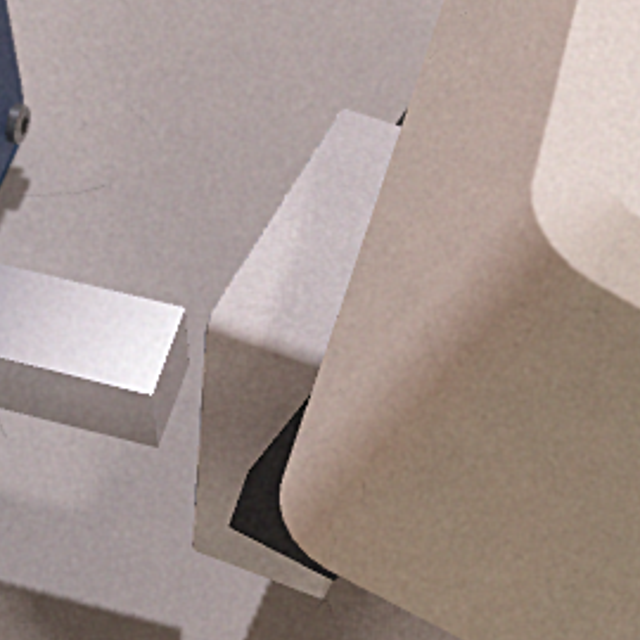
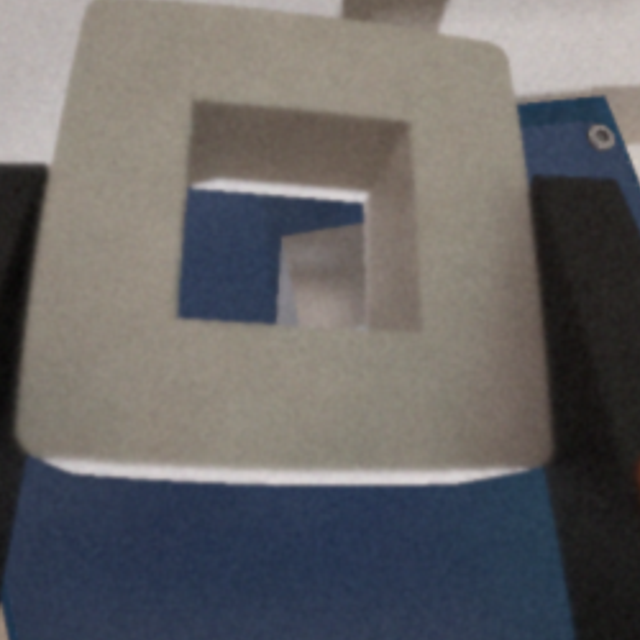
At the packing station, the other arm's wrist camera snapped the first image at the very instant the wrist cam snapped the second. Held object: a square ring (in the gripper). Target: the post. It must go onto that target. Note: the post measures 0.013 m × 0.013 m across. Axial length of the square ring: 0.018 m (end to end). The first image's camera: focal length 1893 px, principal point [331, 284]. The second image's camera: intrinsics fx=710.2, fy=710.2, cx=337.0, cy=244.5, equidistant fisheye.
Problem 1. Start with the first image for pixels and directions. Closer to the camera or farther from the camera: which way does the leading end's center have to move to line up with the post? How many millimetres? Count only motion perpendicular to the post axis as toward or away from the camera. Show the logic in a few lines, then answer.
The first image: leading end at [267, 329], post at [171, 378]
The second image: leading end at [274, 279], post at [344, 276]
Let g be the gap along the axis, d the offset away from the first image's camera, and s the offset downward in the first image
s ≈ -8.9 mm
In the first image it looks 10.3 mm out along the axis: 0.98 g + 0.2 d = 10.3
In the second image it looks -7.0 mm across the axis (right is positive): -0.87 d + 0.49 s = -7.0
Solving: g = 9.9 mm, d = 3.0 mm
Final answer: 3.0 mm closer

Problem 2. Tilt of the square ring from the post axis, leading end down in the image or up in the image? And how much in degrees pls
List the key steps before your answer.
Leading end at [267, 329]
10 mm back along its center line: [341, 354]
If it were straight, that would be at [344, 347]
The difference has a component of 7.9 px down in the image
At about 7.98 px/mm, that's 7.9 / 7.98 = 1.0 mm
Its back end leans asin(1.0 / 10) = 6° that way, so its leading end points up in the image
Final answer: 6° up

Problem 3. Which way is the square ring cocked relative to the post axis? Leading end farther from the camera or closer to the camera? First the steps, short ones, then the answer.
If it were straight, the square ring would be seen about 81° from end-on
It's seen about 77° from end-on
Its back end leans 81 - 77 = 4° closer to the camera, so its leading end points farther from the camera
Final answer: Farther

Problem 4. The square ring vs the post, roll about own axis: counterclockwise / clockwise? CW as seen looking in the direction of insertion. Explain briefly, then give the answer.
Across its leading end, its midline runs from [197, 445] to [330, 226]
Matched to the post, that would run from [197, 467] to [331, 203]
So it's rolled about 12° clockwise
Final answer: Clockwise
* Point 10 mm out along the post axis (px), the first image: [247, 397]
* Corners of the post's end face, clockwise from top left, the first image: [184, 308], [189, 363], [157, 448], [151, 394]
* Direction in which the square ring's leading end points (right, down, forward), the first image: [-0.93, -0.32, 0.20]
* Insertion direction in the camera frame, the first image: [-0.96, -0.23, 0.13]
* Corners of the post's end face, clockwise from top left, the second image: [281, 236], [383, 220], [407, 317], [302, 337]
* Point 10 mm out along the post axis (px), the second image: [354, 247]
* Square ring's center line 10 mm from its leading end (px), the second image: [288, 244]
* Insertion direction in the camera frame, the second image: [-0.10, 0.36, 0.93]
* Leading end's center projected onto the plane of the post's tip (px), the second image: [273, 305]
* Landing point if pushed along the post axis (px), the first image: [192, 311]

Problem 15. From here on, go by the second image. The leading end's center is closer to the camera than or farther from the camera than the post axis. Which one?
Closer

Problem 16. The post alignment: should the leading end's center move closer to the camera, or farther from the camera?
Farther
